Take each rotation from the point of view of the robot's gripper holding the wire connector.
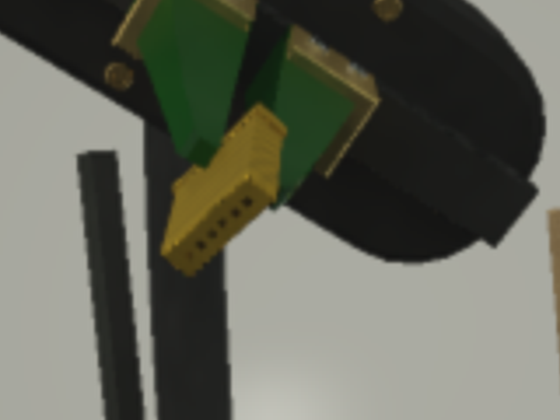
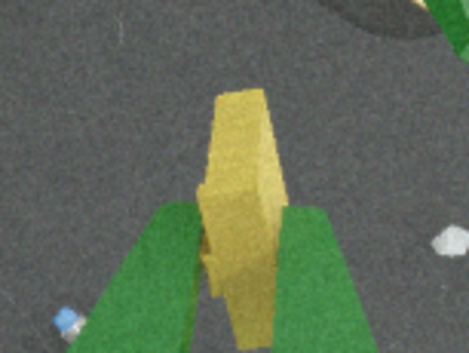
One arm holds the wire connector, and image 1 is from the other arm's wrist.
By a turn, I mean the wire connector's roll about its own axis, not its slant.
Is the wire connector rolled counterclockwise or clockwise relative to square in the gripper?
Counterclockwise
